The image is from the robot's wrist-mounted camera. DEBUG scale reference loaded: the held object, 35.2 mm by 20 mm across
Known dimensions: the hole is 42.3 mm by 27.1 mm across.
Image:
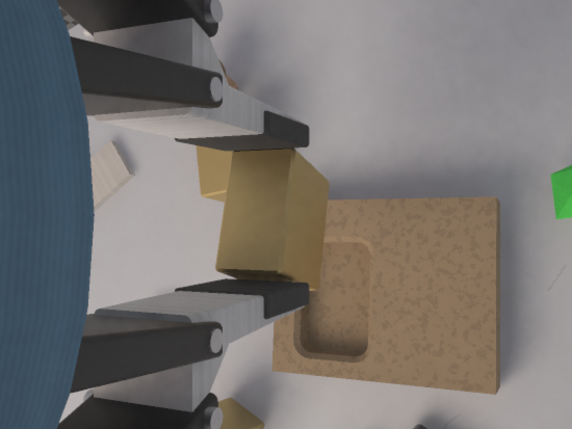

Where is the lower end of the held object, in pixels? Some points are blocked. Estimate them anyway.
(295, 234)
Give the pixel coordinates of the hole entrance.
(332, 297)
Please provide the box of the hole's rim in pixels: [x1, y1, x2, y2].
[297, 241, 368, 358]
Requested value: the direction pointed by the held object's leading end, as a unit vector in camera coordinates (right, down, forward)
[0.38, 0.27, 0.88]
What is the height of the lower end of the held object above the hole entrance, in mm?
42.3 mm
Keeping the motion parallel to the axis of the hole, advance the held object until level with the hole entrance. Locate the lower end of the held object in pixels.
(339, 242)
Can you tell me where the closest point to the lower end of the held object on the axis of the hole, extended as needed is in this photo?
(286, 300)
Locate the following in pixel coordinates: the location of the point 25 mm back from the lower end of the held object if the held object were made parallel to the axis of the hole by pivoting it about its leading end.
(259, 227)
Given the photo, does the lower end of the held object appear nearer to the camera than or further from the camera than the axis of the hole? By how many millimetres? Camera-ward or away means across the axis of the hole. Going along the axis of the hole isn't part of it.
Nearer, 1.5 mm
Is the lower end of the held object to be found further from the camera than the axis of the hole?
No
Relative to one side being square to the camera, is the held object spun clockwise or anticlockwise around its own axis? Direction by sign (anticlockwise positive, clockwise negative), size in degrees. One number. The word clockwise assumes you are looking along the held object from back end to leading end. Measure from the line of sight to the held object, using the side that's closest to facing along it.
+28
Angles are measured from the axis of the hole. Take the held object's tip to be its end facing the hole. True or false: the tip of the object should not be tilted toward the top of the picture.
False
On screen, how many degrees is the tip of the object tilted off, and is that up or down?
9°, down
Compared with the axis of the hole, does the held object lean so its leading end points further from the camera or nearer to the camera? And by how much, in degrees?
0 degrees
